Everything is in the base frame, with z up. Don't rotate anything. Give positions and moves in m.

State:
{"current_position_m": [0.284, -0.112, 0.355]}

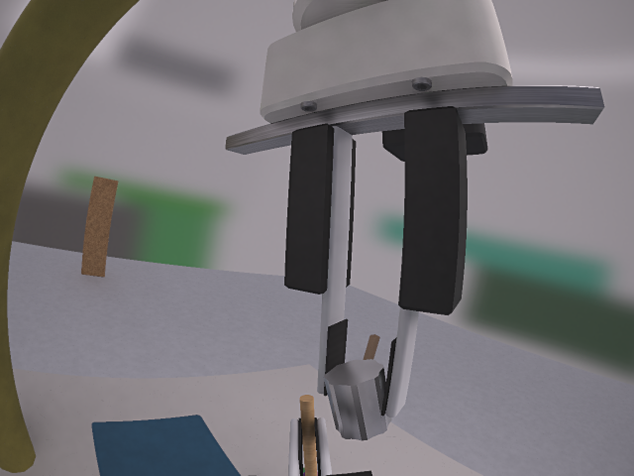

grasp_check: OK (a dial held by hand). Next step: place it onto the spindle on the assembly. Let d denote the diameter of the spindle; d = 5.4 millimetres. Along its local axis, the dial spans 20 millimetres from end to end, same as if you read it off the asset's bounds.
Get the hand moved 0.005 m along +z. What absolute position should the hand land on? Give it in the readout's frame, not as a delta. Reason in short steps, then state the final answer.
Now at [0.284, -0.112, 0.355]
Move by [0.000, 0.000, 0.005]
x: 0.284 + 0.000 = 0.284
y: -0.112 + 0.000 = -0.112
z: 0.355 + 0.005 = 0.360
So: [0.284, -0.112, 0.360]
